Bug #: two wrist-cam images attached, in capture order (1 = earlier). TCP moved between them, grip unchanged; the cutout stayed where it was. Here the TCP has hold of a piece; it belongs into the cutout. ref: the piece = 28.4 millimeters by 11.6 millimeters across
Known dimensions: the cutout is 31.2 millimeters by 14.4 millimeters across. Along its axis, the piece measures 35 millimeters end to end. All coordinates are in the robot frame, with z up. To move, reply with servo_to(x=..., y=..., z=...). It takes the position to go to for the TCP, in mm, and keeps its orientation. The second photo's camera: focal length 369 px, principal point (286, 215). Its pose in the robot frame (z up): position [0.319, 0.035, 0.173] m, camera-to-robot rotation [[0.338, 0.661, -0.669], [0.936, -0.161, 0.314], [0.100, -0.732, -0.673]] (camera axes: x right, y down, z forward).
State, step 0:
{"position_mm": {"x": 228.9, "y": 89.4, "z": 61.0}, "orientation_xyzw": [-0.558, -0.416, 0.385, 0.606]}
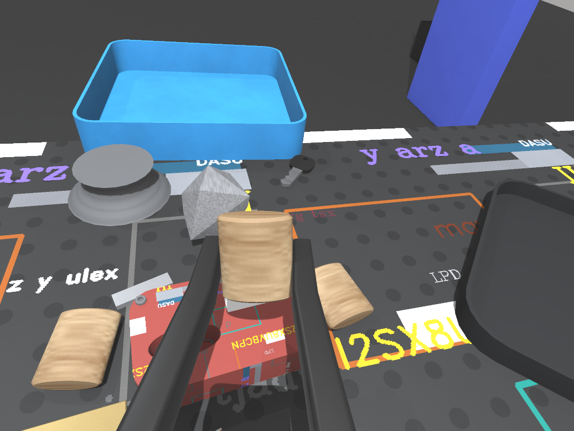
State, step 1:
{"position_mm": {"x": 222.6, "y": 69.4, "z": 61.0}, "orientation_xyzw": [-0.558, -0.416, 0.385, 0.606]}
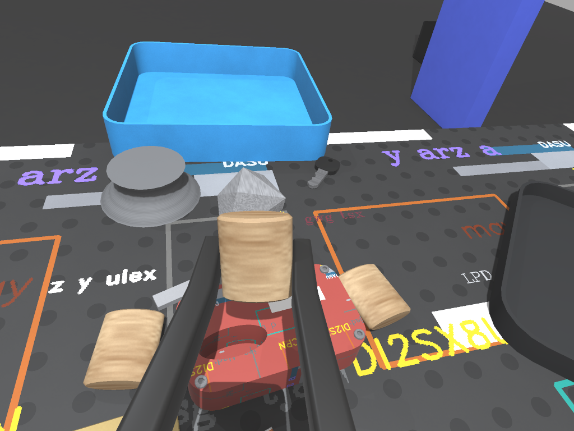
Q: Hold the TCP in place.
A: servo_to(x=222.6, y=69.4, z=61.0)
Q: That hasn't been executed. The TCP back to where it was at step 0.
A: servo_to(x=228.9, y=89.4, z=61.0)
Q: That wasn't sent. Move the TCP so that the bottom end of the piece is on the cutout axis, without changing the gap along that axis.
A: servo_to(x=223.9, y=59.1, z=61.0)
